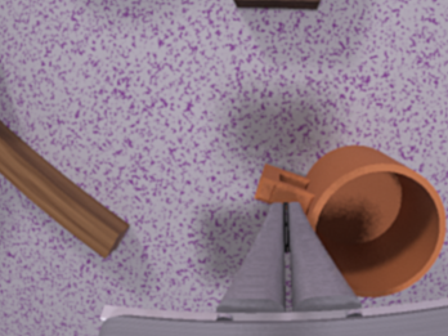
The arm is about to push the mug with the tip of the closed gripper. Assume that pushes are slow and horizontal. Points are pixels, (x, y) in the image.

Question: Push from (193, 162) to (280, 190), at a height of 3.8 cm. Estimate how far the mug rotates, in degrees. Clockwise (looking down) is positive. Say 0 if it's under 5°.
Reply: 0
